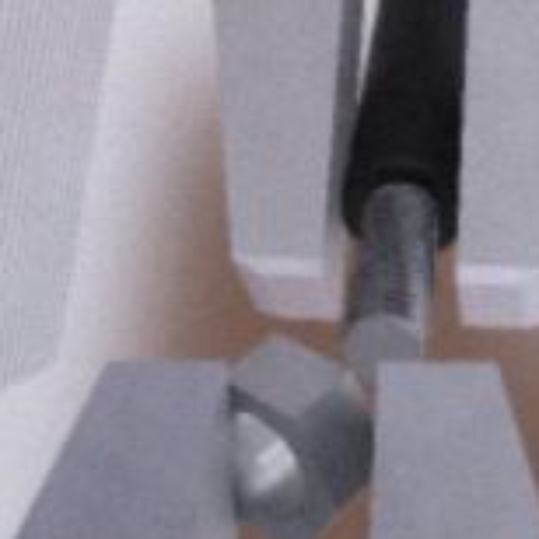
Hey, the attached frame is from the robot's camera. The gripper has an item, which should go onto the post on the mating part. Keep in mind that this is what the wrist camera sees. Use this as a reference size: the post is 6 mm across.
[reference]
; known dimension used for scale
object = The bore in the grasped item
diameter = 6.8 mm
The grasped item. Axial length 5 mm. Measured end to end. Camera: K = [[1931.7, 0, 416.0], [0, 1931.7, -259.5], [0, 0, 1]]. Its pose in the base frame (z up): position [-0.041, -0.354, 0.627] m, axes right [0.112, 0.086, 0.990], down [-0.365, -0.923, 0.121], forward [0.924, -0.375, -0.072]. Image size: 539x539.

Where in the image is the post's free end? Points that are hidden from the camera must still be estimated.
(382, 352)
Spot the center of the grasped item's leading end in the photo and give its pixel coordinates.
(318, 415)
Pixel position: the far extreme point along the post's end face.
(377, 386)
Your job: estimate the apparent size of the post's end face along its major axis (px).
84
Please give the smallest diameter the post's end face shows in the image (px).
68
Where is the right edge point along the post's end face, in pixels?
(424, 359)
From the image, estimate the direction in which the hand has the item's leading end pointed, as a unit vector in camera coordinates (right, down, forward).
[0.61, -0.30, 0.74]
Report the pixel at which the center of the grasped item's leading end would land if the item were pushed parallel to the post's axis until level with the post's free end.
(351, 226)
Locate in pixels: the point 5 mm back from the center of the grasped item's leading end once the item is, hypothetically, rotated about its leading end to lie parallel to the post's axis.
(307, 478)
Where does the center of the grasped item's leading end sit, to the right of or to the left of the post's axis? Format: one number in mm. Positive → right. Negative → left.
-3.4
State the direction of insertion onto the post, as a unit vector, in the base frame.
[1.00, 0.00, -0.04]
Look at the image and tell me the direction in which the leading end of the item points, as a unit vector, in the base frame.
[0.86, 0.05, 0.51]
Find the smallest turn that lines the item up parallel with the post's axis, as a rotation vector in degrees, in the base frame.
[0, 33, -3]
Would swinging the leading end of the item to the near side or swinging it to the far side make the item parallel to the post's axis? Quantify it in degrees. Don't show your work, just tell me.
6 deg to the far side
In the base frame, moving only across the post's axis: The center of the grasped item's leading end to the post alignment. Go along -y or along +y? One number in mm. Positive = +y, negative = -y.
-10.0
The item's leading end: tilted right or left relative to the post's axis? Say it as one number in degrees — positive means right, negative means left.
33
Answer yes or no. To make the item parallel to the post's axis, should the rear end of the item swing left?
No
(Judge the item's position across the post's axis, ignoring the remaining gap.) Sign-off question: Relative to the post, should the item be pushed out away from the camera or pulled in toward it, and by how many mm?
Out away from the camera, 9.8 mm
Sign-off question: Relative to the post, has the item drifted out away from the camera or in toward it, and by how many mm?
In toward the camera, 9.8 mm
